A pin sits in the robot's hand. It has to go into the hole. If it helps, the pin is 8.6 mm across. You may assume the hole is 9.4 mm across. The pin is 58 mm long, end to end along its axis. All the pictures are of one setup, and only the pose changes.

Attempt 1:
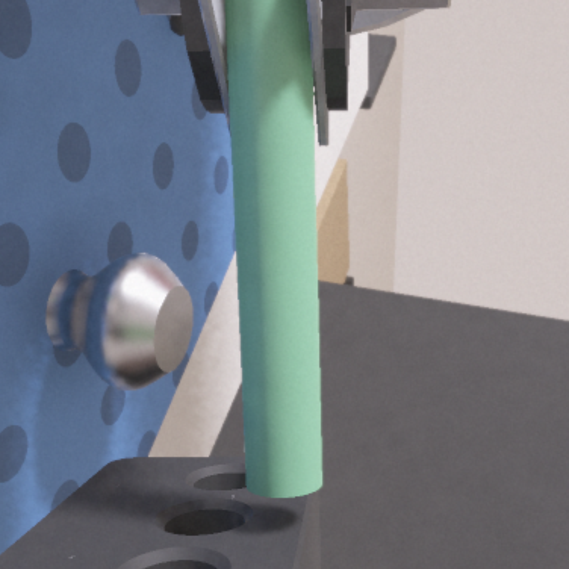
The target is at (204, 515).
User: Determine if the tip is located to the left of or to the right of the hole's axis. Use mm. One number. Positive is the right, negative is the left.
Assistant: 9
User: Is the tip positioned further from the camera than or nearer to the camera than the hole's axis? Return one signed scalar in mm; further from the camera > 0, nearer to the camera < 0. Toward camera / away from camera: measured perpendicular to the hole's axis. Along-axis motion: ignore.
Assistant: -4
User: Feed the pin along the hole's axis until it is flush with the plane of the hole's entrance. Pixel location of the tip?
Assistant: (285, 522)
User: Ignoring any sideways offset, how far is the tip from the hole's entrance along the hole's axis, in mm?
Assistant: 5 mm

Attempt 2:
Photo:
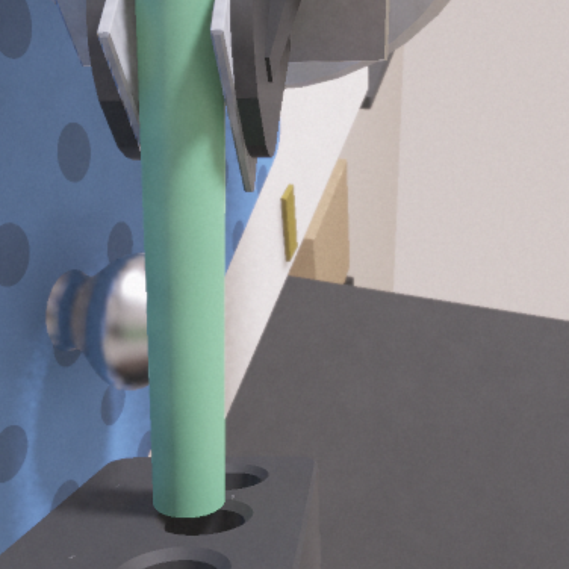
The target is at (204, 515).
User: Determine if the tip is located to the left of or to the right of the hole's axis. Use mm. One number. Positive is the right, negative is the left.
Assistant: -2
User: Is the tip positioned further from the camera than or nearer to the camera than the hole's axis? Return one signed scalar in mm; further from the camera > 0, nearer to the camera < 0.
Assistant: 4
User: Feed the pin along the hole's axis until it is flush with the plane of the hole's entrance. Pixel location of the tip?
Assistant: (189, 506)
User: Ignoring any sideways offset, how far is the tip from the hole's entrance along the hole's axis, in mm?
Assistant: 1 mm

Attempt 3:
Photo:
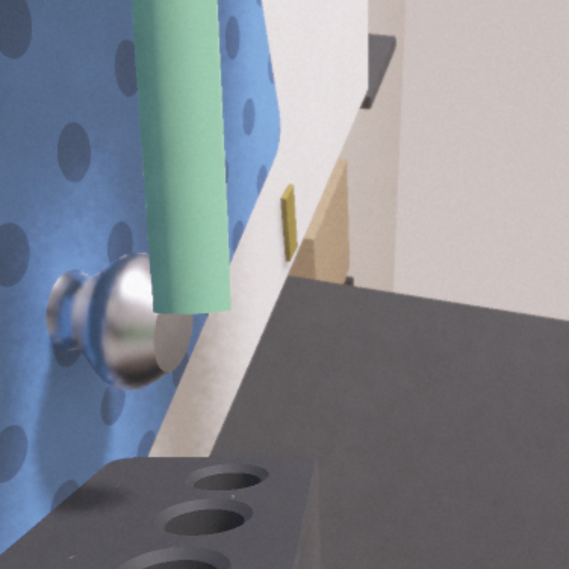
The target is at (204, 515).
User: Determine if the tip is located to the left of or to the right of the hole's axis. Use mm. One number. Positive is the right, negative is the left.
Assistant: 0
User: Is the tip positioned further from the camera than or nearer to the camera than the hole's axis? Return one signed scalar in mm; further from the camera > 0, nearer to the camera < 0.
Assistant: 0
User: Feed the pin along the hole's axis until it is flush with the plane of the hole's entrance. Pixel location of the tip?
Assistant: (204, 515)
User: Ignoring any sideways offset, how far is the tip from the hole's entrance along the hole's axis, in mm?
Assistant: 24 mm

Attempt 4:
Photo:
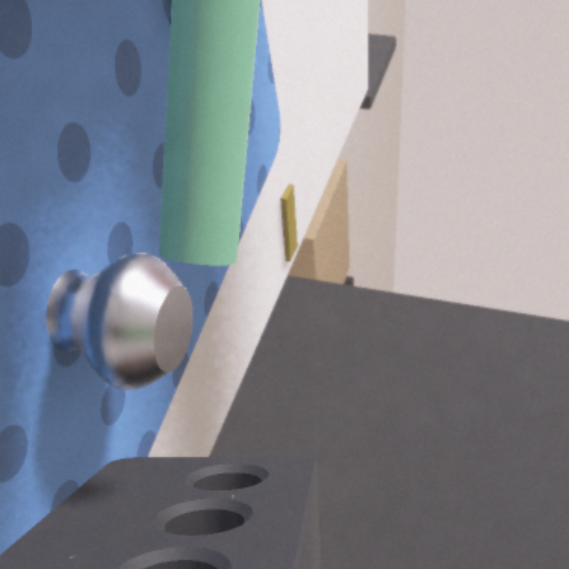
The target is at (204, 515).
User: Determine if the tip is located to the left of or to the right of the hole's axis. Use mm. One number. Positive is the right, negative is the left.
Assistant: 1
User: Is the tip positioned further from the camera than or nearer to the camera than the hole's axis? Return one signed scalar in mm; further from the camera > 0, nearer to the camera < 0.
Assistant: 1
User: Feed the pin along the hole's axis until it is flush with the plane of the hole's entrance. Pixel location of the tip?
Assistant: (212, 510)
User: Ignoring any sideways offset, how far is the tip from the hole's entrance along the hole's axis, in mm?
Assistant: 30 mm

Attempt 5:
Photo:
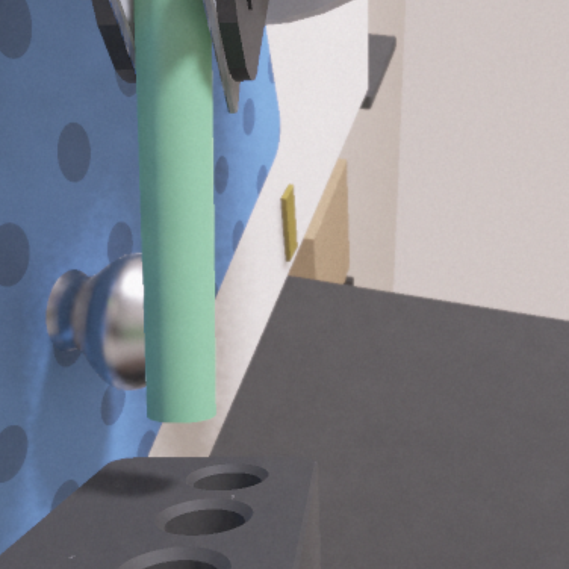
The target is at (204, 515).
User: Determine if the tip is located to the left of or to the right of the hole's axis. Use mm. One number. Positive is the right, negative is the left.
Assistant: -2
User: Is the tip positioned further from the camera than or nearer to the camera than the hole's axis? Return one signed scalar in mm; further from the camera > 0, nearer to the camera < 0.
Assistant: 9
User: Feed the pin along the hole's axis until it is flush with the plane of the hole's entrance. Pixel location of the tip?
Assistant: (186, 491)
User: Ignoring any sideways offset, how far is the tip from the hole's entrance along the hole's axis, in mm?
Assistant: 10 mm

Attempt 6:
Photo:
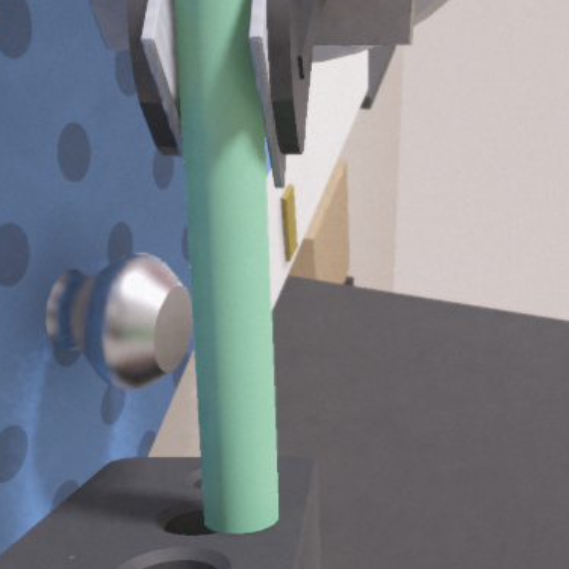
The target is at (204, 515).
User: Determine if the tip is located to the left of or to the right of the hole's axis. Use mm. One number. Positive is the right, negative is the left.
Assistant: 4
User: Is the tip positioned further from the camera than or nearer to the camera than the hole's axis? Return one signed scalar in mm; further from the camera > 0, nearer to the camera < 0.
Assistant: -2
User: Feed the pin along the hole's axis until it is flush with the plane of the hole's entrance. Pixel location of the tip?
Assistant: (241, 519)
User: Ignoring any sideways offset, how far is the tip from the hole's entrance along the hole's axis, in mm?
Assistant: 0 mm

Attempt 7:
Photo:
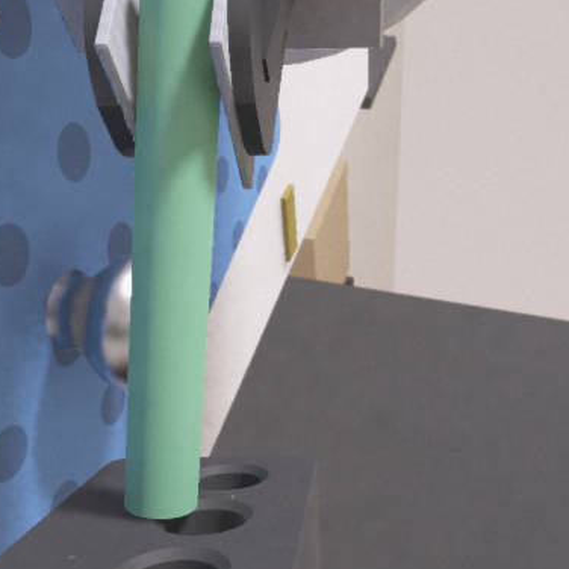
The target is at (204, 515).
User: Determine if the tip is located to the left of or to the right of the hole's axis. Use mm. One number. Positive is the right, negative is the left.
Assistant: -5
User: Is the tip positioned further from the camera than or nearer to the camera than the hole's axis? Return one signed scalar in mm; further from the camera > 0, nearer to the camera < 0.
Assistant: 4
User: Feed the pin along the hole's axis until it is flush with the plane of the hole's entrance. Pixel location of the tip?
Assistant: (161, 508)
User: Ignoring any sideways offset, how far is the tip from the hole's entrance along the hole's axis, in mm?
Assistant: 1 mm

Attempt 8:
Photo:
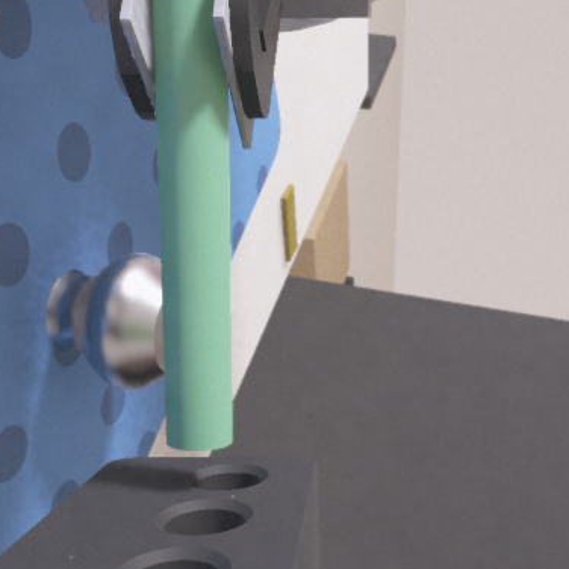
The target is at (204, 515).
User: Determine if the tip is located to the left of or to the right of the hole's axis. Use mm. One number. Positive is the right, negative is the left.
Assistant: 0
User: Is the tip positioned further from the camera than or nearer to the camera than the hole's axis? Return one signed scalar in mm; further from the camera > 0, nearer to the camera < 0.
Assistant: 11
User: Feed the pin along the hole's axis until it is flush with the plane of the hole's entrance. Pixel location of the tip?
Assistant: (202, 484)
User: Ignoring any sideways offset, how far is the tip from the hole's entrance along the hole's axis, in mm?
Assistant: 6 mm
